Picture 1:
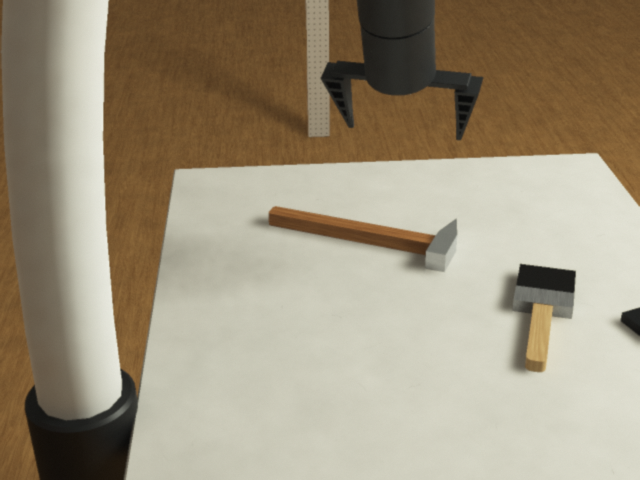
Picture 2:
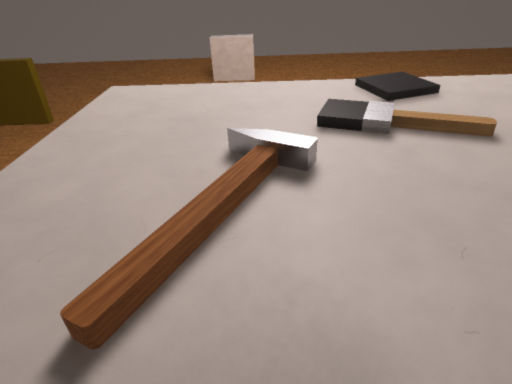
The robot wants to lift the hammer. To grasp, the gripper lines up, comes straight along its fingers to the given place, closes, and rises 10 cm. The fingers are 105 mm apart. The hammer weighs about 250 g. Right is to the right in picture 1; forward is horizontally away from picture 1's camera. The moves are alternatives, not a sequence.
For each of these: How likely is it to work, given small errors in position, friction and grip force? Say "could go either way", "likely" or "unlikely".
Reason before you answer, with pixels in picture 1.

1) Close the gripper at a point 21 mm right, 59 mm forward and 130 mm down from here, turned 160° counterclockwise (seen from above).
Open fingertips: (377, 206) and (456, 232)
Their height above the table: 9 mm
Way in: a finger hits the hammer at (456, 226).
Answer: unlikely

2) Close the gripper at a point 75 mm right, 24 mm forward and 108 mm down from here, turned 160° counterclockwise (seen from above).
Open fingertips: (427, 202) and (512, 229)
Their height above the table: 31 mm
Way in: clear.
Between the pads: nothing. They close 11 mm short of it.
Answer: unlikely

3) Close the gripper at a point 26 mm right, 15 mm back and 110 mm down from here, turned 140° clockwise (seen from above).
Open fingertips: (381, 245) and (471, 225)
Their height above the table: 29 mm
Way in: clear.
Between the pads: nothing. They close 8 mm short of it.
Answer: unlikely
